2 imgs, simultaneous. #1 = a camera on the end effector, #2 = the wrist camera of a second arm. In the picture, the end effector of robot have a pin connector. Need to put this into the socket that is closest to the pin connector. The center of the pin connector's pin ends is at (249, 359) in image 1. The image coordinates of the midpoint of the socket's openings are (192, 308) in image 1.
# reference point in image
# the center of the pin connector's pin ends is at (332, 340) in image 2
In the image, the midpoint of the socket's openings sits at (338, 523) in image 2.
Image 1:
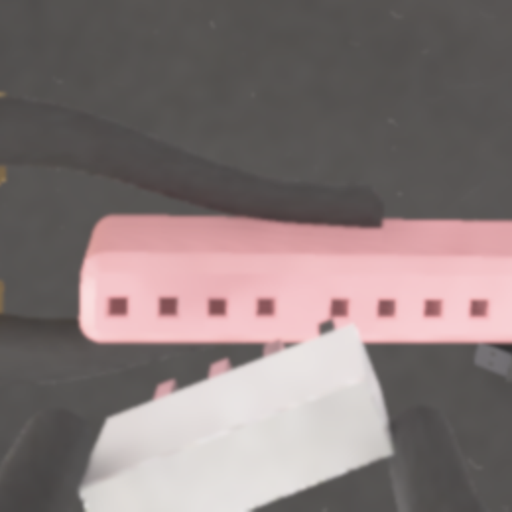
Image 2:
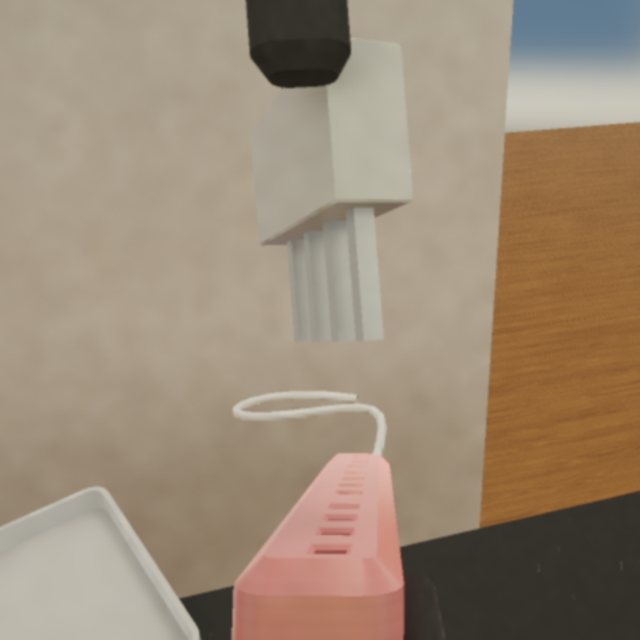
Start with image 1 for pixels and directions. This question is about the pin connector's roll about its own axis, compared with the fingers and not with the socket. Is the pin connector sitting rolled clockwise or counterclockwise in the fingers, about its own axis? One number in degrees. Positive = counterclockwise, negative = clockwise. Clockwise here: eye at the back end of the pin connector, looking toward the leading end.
21.2
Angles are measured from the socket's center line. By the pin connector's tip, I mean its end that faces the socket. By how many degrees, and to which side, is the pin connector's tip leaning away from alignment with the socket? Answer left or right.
5.8 degrees, right
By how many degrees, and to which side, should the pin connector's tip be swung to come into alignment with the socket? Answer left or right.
5.8 degrees, left
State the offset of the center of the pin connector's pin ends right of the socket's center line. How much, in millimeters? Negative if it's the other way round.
7.8
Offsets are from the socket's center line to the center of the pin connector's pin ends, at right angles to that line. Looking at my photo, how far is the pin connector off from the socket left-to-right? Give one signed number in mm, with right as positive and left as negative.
+7.8 mm
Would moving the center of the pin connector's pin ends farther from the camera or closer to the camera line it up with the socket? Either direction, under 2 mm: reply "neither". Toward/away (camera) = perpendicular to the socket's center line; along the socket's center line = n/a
neither
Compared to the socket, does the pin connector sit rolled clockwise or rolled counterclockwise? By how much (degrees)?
24.0° counterclockwise
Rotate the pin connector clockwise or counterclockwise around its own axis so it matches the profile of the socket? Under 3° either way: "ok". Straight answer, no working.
clockwise
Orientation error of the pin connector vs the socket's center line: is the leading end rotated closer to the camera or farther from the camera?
farther
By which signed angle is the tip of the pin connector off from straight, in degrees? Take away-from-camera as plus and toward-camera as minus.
+5.8°
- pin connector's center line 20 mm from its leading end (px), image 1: (242, 421)
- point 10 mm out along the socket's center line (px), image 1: (193, 334)
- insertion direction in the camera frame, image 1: [-0.12, -0.12, 0.98]
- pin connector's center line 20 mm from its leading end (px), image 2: (321, 186)
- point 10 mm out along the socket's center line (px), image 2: (339, 434)
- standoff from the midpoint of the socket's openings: 21.3 mm
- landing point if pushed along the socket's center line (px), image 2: (329, 511)
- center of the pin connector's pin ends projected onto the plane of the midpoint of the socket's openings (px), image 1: (240, 299)
